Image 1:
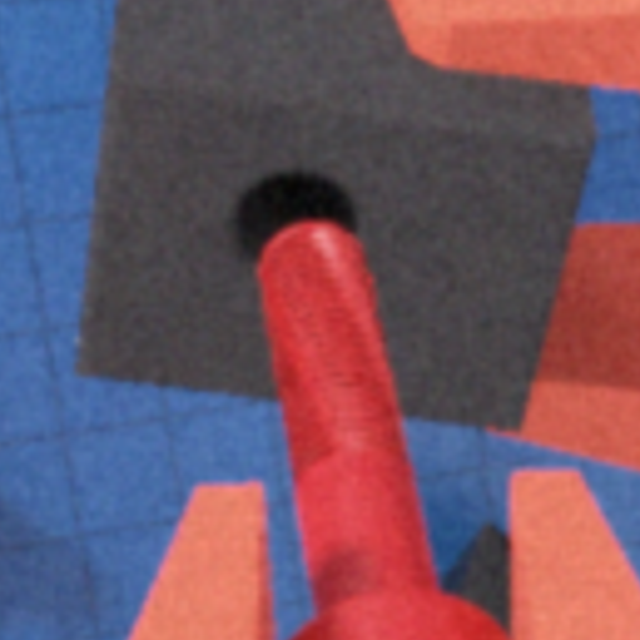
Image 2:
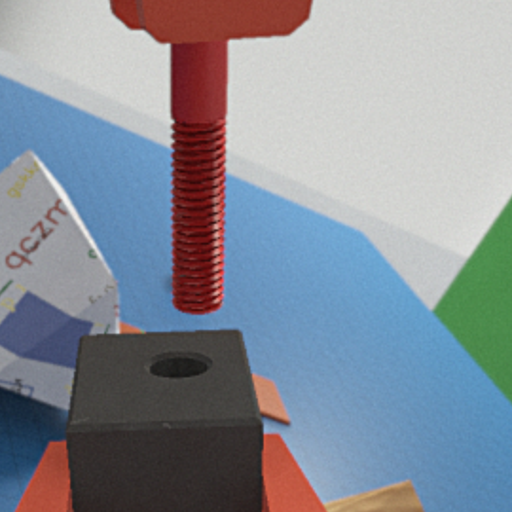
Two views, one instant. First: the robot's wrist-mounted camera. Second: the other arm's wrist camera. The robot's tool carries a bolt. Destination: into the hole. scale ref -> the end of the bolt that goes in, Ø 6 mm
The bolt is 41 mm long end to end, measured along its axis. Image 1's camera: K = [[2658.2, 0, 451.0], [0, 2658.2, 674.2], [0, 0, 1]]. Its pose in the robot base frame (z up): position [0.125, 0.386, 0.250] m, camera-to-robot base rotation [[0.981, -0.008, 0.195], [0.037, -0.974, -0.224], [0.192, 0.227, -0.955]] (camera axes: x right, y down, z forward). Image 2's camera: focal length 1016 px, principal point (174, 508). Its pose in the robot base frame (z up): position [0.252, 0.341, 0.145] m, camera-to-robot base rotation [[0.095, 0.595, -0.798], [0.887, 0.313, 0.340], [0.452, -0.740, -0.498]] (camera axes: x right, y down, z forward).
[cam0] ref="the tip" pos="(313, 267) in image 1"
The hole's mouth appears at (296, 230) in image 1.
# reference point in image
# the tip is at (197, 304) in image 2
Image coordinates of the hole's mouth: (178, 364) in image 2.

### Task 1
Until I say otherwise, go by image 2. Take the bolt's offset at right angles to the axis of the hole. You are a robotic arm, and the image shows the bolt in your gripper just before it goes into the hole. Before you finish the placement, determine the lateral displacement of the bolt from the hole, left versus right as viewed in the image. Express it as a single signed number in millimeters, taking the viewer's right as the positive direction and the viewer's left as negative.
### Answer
+2.4 mm

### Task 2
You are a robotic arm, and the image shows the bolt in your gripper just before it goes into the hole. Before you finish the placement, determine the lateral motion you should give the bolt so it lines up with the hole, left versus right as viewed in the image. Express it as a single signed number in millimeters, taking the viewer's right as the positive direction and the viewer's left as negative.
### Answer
-2.4 mm

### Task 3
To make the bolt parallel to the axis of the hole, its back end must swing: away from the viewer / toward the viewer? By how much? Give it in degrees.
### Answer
5.2° away

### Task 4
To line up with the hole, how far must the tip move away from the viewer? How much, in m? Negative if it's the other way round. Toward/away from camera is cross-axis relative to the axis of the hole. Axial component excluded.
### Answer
0.0004

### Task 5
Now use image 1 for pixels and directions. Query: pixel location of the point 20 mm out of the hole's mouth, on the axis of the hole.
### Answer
(297, 437)

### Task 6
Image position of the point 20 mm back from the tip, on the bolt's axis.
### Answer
(354, 487)

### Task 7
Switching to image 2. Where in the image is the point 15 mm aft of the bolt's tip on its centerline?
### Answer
(198, 172)

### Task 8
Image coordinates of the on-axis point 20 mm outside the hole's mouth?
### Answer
(173, 191)

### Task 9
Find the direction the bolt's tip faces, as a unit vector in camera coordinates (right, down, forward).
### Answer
[0.01, 0.81, 0.59]

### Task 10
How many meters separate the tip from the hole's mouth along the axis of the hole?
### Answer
0.0074 m

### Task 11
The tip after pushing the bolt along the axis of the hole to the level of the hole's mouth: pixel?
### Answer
(198, 365)

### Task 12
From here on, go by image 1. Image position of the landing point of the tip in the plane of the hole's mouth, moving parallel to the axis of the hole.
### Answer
(312, 195)

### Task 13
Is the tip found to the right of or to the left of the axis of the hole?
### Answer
right

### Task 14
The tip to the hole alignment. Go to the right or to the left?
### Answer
left
